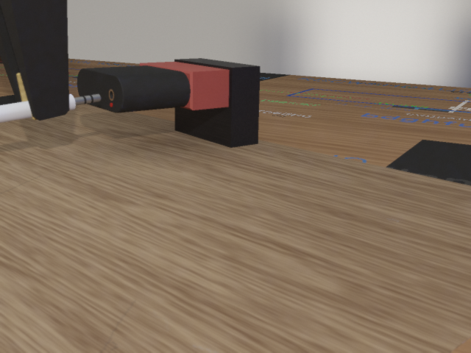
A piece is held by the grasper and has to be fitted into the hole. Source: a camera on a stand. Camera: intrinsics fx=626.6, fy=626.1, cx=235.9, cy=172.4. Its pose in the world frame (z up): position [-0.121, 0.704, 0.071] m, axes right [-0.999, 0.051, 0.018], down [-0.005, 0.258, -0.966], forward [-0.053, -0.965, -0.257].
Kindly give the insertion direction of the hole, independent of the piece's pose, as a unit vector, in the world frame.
[-0.83, -0.56, 0.00]
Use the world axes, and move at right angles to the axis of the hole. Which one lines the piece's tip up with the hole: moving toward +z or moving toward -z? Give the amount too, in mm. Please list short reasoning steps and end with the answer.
Move toward the bottom of the picture ≈ -0.7 mm, along [-0.09, 0.13, -0.99]
Move away from the viewer ≈ 0.8 mm, along [0.56, -0.82, -0.15]
z: -0.7 × -0.99 + 0.8 × -0.15 = 0.6 mm
Answer: +z, 0.6 mm
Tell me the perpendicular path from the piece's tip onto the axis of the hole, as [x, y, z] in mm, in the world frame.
[0.5, -0.7, 0.6]
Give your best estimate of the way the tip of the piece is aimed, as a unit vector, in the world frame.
[-0.79, -0.61, 0.07]
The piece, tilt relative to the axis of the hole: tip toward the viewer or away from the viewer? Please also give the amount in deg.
Away, 3 degrees
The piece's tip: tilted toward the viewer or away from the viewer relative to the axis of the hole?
Away
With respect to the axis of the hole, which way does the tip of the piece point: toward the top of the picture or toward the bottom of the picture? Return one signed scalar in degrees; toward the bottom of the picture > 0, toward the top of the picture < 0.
-5
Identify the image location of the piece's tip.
[99, 97]
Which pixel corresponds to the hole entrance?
[111, 95]
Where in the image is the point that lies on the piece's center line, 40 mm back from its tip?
[15, 111]
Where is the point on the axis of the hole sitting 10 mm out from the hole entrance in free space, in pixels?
[91, 96]
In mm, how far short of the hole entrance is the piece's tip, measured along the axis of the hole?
6.3 mm
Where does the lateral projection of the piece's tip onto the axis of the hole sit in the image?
[98, 95]
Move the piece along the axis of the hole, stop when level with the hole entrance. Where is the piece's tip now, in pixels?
[112, 96]
